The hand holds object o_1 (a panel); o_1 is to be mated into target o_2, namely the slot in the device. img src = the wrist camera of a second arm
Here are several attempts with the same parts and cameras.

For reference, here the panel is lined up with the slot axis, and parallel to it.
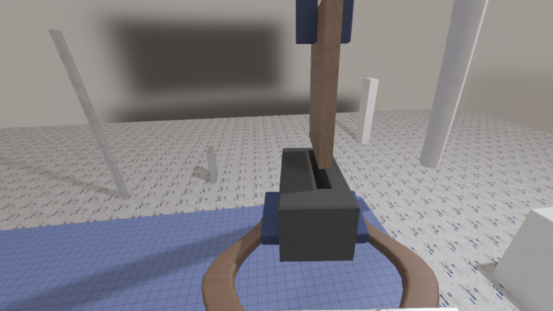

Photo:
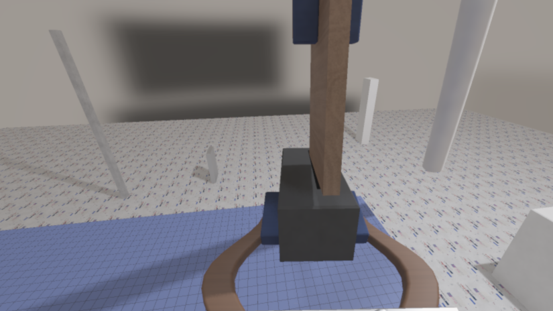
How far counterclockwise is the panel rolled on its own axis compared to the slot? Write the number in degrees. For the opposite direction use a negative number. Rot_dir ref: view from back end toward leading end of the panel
0
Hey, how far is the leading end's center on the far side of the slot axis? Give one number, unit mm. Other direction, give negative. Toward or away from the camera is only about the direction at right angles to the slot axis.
-26.3
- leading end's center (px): (320, 169)
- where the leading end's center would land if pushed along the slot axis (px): (320, 185)

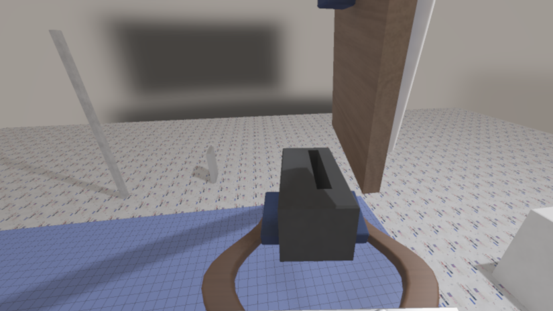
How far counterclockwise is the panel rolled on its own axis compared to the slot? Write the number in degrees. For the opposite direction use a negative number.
2
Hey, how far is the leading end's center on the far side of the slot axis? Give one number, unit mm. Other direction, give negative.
-24.8
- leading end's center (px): (350, 151)
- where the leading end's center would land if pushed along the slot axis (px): (346, 186)

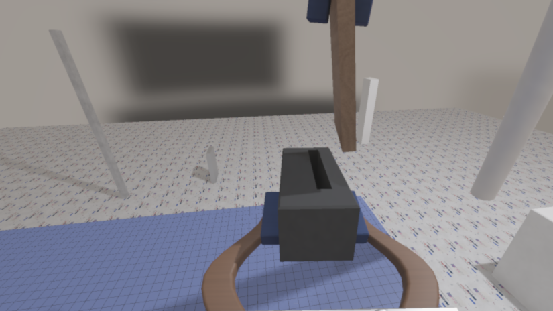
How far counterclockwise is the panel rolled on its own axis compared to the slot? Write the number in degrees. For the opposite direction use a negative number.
-7
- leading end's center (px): (343, 134)
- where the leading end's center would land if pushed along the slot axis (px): (340, 165)

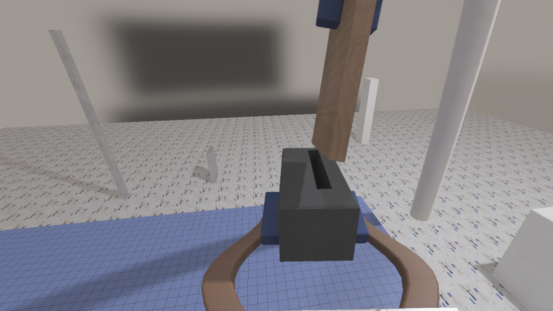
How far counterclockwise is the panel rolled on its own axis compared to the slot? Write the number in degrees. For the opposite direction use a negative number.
0
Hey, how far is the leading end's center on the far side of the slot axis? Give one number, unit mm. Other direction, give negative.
-21.1
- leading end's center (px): (324, 150)
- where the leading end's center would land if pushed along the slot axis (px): (322, 181)

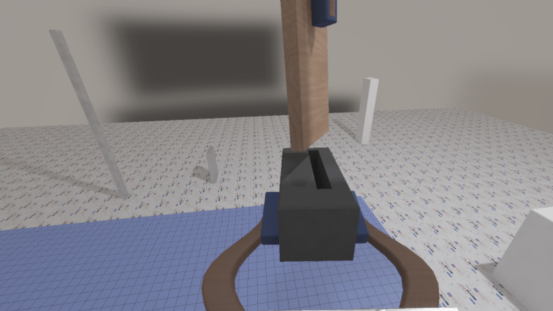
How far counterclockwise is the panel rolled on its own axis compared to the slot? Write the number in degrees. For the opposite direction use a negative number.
-21
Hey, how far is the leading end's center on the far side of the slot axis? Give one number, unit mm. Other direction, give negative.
-1.8
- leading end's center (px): (313, 139)
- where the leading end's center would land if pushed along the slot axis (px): (312, 166)

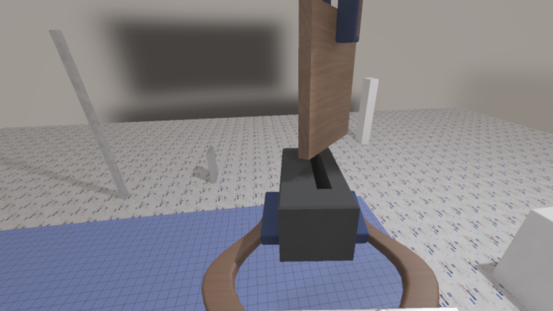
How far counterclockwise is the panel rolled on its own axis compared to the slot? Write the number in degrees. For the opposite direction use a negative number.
-33
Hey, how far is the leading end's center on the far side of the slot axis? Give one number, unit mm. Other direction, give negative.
8.6
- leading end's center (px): (326, 144)
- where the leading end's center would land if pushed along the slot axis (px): (325, 161)
